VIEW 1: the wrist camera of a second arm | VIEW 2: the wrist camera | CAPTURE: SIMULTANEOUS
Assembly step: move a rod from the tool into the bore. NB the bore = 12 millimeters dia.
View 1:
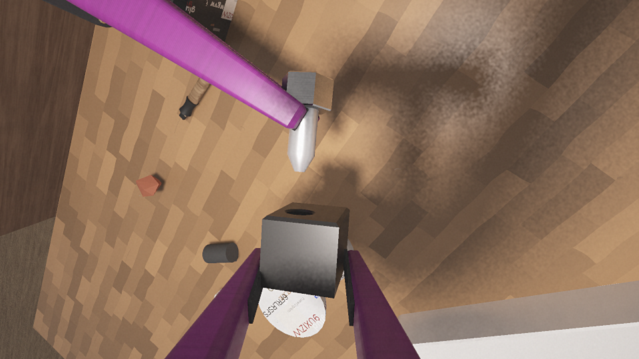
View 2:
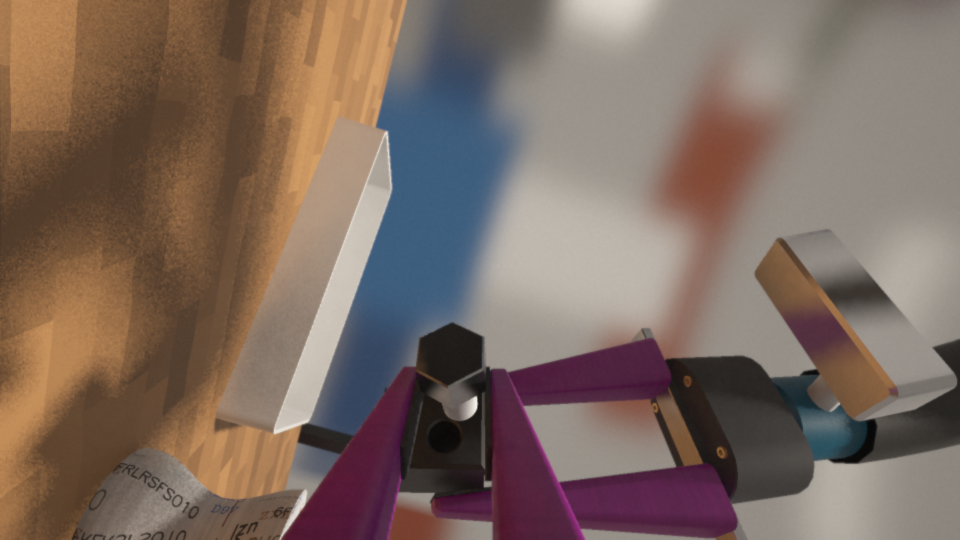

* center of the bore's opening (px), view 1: (299, 211)
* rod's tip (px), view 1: (299, 171)
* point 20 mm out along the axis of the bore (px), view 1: (302, 166)
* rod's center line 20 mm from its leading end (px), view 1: (303, 123)
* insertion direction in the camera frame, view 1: [-0.06, 0.99, 0.08]
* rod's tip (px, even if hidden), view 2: (461, 413)
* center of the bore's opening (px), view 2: (444, 435)
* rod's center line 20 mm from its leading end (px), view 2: (456, 384)
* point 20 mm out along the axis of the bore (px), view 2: (442, 411)
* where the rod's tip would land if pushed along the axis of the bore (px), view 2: (462, 434)
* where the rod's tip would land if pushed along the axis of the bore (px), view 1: (297, 214)
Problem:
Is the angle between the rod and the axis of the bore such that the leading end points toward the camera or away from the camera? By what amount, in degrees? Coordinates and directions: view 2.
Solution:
1° toward
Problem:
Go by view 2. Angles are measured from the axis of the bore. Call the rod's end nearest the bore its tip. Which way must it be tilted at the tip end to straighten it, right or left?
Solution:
left
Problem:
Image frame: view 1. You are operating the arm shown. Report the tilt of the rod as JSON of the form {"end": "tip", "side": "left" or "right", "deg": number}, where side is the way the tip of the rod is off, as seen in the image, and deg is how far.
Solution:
{"end": "tip", "side": "left", "deg": 2}
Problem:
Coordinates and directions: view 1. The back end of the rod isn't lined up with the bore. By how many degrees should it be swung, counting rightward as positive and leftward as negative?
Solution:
-2°
